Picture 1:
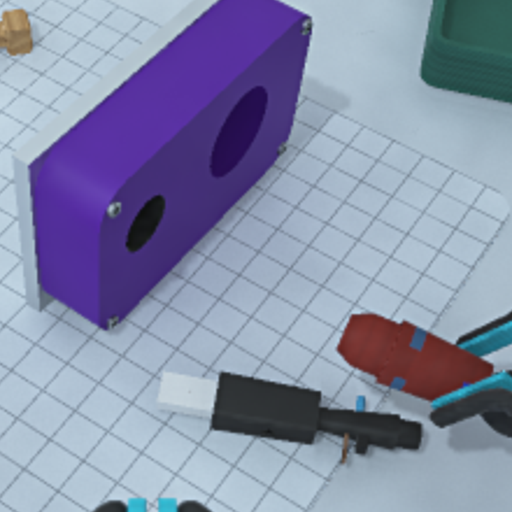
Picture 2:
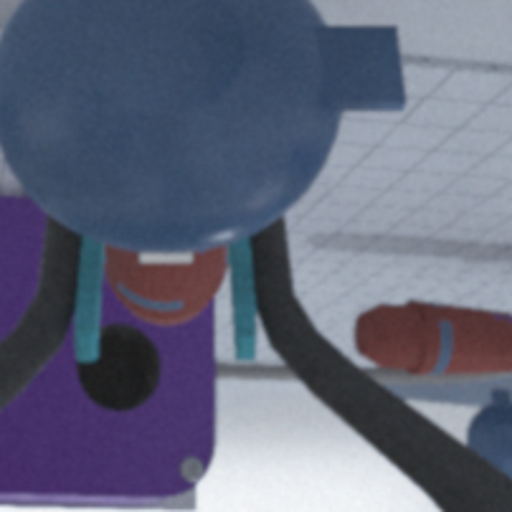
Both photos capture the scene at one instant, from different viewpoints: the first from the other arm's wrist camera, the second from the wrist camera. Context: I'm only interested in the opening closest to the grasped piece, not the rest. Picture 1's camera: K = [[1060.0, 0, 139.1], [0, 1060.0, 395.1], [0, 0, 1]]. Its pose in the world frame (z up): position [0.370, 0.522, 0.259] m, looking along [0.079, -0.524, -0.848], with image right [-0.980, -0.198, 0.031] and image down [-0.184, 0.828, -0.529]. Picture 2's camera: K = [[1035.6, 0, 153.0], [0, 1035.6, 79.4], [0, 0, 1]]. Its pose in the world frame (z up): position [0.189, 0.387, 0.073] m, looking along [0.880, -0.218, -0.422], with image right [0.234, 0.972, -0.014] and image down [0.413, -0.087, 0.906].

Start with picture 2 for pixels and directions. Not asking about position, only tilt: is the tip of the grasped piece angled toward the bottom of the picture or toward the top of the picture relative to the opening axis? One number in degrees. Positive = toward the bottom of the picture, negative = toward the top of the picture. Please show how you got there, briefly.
Tip at [165, 285]
50 mm back along its center line: [165, 146]
If it were straight, that would be at [268, 179]
The difference has a component of 30.3 px toward the top of the picture
At about 8.51 px/mm, that's 30.3 / 8.51 = 3.6 mm
Its tail end leans asin(3.6 / 50) = 4° that way, so its tip points toward the bottom of the picture
Answer: 4
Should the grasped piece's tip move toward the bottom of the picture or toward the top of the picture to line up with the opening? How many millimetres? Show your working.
Tip at [165, 285], opening at [119, 366]
Gap along the axis ≈ 61.8 mm
Pushed straight in, it lands at [97, 355]
Its miss has a component of 10.3 px toward the top of the picture
Scale that way ≈ 4.96 px/mm
Offset = 10.3 / 4.96 = 2.1 mm
Answer: down, 2.1 mm
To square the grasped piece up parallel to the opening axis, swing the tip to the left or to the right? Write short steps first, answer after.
Tip at [165, 285]
50 mm back along its center line: [165, 146]
If it were straight, that would be at [268, 179]
The difference has a component of 98.8 px to the left
At about 8.74 px/mm, that's 98.8 / 8.74 = 11.3 mm
Its tail end leans asin(11.3 / 50) = 13° that way, so its tip points to the right
Answer: left
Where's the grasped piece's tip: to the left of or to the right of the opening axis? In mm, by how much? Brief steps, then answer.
Tip at [165, 285], opening at [119, 366]
Gap along the axis ≈ 61.8 mm
Pushed straight in, it lands at [97, 355]
Its miss has a component of 21.7 px to the left
Scale that way ≈ 4.78 px/mm
Offset = 21.7 / 4.78 = 4.5 mm
Answer: left, 4.5 mm
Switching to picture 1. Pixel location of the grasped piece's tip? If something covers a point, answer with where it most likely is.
[343, 332]
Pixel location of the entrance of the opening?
[145, 223]
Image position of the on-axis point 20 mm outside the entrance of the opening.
[204, 259]
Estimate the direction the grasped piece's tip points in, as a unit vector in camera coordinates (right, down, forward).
[-0.91, -0.40, 0.14]
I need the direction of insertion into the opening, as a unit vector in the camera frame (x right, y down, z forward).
[-0.79, -0.53, 0.30]
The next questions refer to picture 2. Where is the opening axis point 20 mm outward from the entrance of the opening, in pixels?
[139, 349]
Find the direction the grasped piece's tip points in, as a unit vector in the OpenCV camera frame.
[0.01, 0.48, 0.88]
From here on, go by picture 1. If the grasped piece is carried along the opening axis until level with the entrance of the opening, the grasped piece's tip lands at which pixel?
[155, 219]
